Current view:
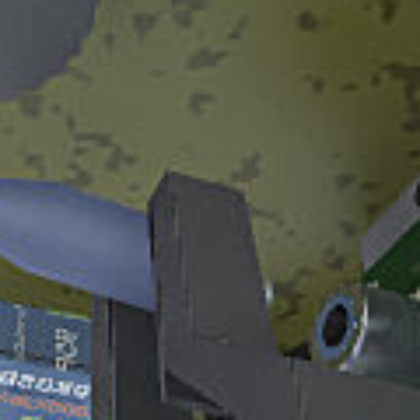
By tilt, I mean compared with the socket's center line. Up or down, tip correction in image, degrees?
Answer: Up 2°
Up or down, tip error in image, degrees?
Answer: Down 2°
